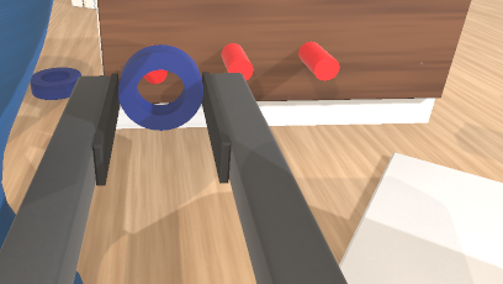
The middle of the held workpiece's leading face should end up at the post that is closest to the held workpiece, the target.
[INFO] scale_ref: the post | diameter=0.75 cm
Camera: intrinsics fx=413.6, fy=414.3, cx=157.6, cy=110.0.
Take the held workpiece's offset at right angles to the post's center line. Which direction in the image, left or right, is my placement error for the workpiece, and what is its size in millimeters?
Right, 2 mm
